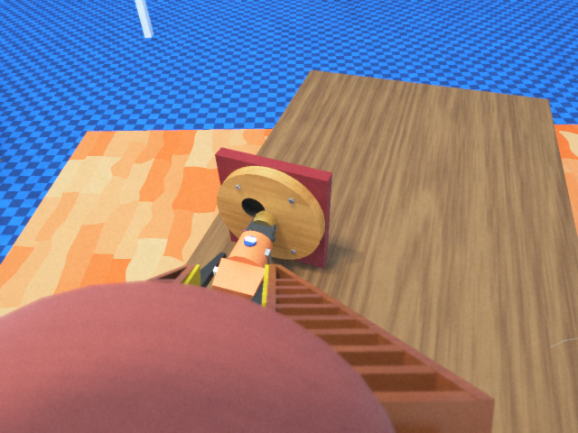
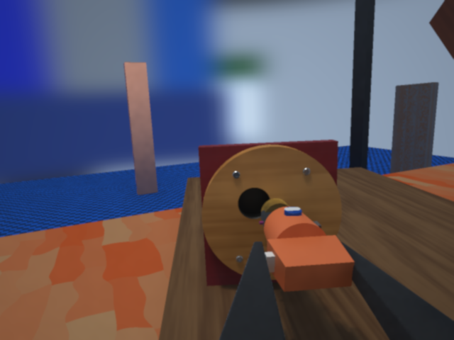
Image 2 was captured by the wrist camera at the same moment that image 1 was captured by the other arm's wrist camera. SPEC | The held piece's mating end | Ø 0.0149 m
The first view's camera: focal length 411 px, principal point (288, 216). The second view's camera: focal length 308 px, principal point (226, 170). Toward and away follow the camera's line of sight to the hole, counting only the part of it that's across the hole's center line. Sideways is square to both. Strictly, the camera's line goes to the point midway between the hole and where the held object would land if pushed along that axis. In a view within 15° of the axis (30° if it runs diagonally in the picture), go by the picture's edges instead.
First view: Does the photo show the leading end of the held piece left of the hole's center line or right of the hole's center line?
right

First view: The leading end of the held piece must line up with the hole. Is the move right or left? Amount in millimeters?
10.8 mm left

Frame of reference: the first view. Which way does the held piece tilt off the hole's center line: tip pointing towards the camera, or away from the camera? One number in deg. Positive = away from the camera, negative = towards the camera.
-1

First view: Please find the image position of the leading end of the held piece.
(267, 217)

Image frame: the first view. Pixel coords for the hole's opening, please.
(253, 208)

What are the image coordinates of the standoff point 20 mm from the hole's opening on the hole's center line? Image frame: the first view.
(239, 229)

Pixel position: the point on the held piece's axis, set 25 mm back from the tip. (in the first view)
(254, 246)

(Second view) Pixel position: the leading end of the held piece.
(273, 209)

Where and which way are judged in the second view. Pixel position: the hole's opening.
(254, 203)

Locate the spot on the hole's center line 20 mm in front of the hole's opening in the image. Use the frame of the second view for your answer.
(258, 216)

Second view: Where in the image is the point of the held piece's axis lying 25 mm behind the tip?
(288, 231)

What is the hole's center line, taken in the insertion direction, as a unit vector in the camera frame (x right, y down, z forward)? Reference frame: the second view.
[-0.02, -0.20, 0.98]

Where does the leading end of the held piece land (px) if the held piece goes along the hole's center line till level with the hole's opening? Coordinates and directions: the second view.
(273, 209)

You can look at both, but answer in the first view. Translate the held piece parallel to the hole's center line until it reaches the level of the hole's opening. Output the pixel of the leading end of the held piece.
(267, 216)
